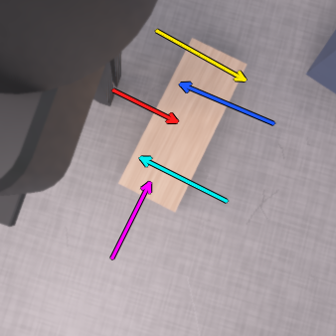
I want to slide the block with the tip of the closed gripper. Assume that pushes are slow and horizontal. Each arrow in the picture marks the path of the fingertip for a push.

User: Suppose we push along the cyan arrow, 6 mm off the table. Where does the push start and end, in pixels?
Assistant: From (226, 200) to (141, 158)

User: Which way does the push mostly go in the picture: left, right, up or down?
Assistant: left

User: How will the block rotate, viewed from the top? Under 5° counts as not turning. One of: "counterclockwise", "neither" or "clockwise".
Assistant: clockwise
